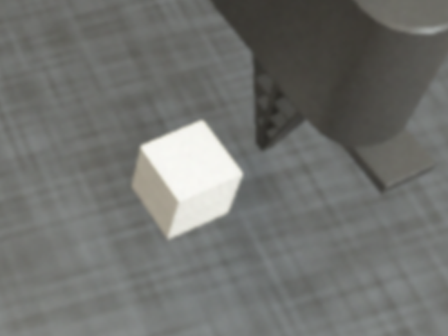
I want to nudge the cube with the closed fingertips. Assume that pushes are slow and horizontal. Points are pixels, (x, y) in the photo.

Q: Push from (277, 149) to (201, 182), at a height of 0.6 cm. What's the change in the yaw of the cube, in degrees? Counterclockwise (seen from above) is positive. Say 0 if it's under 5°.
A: 0
